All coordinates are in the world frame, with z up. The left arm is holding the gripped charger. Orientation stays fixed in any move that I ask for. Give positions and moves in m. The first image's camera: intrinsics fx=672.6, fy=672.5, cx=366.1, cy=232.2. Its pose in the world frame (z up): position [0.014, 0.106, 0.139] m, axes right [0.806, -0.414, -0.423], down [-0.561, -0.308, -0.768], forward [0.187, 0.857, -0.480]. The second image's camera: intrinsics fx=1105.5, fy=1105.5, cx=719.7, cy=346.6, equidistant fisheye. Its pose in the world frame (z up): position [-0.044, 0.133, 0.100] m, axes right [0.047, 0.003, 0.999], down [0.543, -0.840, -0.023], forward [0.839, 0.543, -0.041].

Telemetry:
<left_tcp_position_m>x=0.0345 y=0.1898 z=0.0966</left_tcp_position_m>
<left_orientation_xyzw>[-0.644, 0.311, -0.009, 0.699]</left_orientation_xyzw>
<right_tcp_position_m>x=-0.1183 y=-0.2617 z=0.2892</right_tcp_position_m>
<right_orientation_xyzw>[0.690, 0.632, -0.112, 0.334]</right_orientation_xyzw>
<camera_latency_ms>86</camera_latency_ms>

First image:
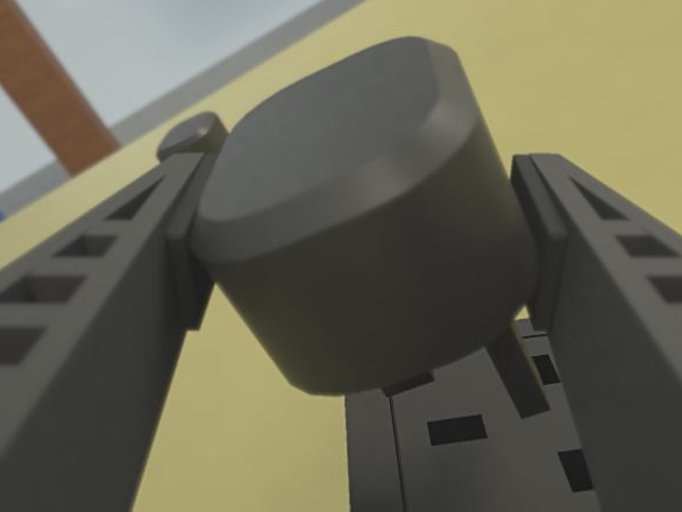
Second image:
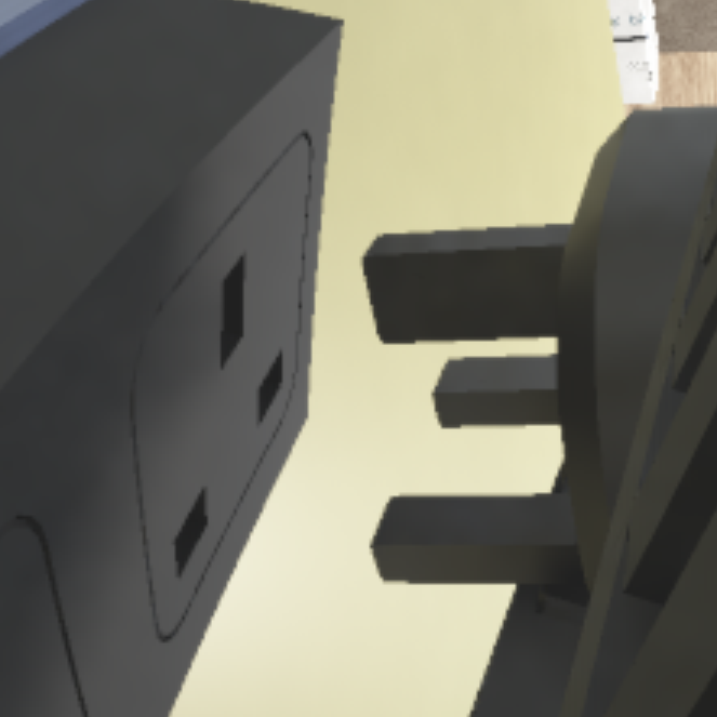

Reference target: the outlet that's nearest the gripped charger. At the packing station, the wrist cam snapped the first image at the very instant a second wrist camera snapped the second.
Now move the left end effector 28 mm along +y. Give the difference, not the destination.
x=0.0000 y=0.0280 z=0.0000
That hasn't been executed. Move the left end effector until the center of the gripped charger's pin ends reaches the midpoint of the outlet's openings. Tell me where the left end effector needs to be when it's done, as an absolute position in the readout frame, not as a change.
x=0.0369 y=0.1906 z=0.0798
